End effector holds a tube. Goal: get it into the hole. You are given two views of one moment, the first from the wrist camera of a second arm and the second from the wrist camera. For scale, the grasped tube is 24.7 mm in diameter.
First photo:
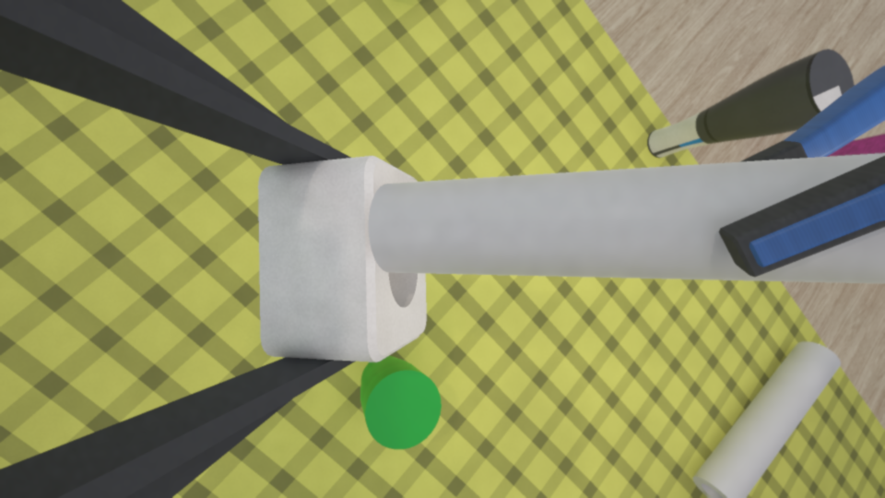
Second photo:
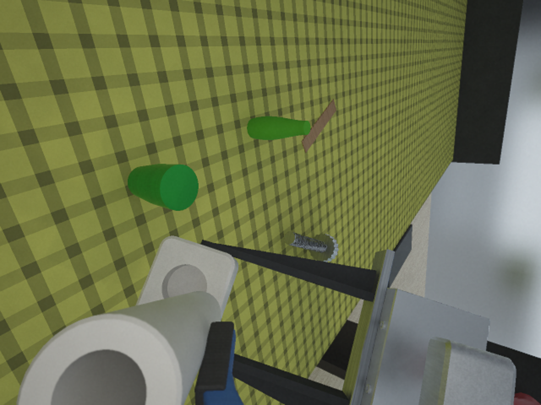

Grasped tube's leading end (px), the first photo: (390, 228)
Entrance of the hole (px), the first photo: (404, 266)
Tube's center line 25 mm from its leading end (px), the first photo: (477, 226)
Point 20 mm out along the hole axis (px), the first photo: (467, 265)
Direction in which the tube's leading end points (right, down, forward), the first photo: [-0.94, 0.00, 0.33]
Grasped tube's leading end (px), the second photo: (198, 314)
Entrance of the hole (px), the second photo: (184, 287)
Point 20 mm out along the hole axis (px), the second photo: (175, 288)
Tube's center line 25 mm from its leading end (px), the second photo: (191, 319)
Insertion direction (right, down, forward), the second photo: [-0.03, 0.23, 0.97]
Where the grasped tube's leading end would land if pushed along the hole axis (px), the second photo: (198, 314)
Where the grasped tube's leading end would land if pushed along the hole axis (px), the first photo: (387, 228)

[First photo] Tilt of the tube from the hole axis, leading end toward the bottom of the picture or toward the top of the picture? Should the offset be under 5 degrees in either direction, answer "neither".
neither

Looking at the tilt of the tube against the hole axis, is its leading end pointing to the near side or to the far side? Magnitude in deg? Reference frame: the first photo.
4 degrees to the far side

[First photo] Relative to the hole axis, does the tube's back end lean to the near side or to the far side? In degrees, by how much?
4 degrees to the near side

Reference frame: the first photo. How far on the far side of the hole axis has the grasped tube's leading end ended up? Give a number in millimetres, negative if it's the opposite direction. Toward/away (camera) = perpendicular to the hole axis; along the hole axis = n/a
-12.2

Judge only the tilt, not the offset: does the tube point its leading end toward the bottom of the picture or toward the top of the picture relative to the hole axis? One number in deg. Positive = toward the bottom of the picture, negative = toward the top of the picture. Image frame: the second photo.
0
